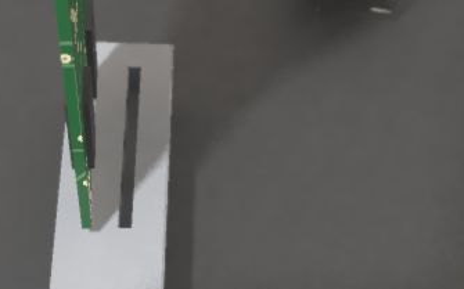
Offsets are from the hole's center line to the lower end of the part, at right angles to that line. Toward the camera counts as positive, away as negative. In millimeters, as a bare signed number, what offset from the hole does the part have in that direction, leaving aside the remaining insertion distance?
2.2

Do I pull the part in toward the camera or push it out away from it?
Push it out away from the camera, 2.2 mm.

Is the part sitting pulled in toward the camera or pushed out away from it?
Pulled in toward the camera, 2.2 mm.

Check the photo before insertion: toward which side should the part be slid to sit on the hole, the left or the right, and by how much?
The right, 7.1 mm

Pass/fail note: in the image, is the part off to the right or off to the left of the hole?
Off to the left

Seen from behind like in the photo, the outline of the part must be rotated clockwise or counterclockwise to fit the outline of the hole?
clockwise

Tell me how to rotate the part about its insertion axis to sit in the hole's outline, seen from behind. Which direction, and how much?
Clockwise, 3 degrees
